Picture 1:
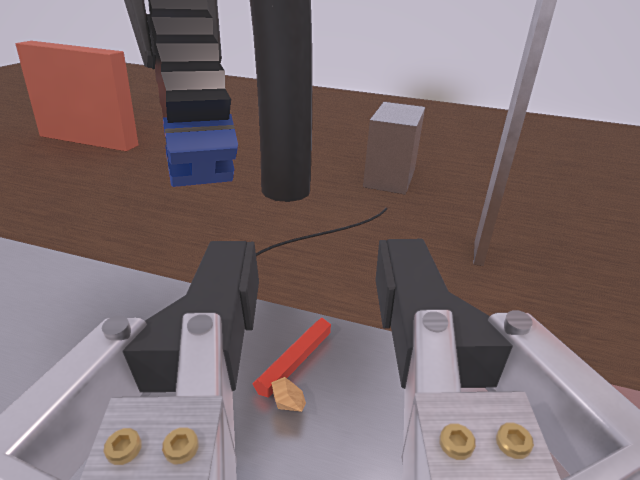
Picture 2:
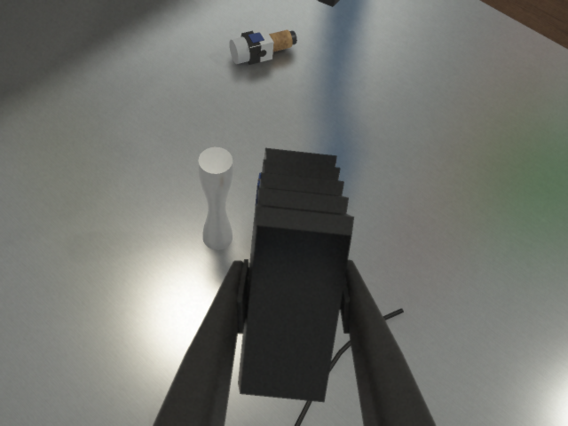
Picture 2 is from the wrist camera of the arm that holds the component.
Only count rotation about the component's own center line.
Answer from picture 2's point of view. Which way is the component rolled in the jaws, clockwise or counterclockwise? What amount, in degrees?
7° clockwise

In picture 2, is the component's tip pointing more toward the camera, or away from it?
away

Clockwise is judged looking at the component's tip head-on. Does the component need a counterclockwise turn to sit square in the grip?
no
